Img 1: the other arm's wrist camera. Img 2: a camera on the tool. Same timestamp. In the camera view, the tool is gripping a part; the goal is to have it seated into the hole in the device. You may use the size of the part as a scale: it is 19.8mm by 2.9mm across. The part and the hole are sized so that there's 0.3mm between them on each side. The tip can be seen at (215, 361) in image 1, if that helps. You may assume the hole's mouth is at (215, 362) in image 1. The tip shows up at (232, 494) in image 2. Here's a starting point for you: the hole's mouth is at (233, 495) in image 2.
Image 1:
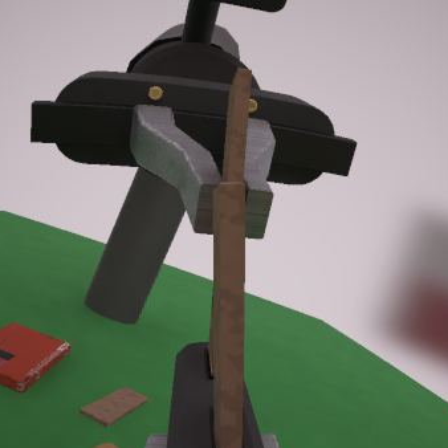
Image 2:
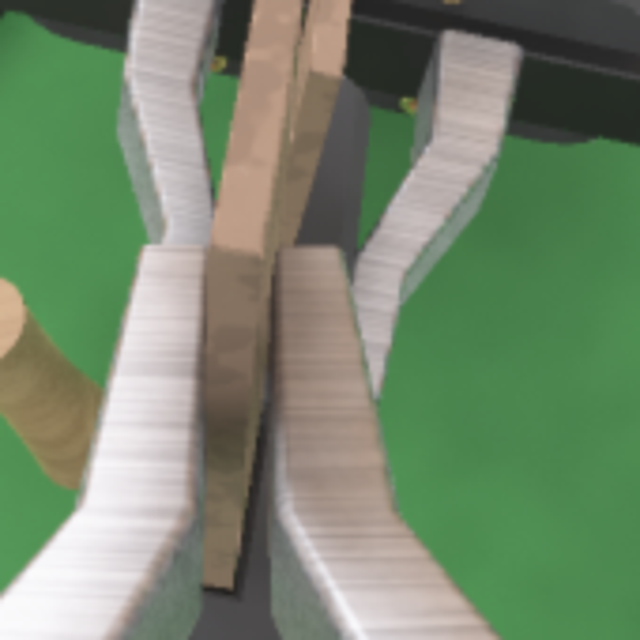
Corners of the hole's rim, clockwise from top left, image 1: (206, 348), (220, 348), (226, 378), (209, 378)
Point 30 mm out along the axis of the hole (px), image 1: (214, 229)
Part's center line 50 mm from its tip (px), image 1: (235, 137)
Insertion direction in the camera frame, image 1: [0.01, 0.97, 0.26]
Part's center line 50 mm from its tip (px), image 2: (252, 225)
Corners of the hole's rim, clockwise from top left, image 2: (231, 401), (265, 407), (235, 594), (199, 587)
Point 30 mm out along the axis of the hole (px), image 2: (275, 369)
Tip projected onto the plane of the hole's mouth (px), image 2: (232, 495)
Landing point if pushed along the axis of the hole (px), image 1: (215, 362)

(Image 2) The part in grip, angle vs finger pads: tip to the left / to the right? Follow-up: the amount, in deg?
Left, 1 degree

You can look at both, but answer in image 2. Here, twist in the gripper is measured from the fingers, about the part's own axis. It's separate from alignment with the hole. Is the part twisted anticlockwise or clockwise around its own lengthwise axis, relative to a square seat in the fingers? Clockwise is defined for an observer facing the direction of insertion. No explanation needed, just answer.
Clockwise
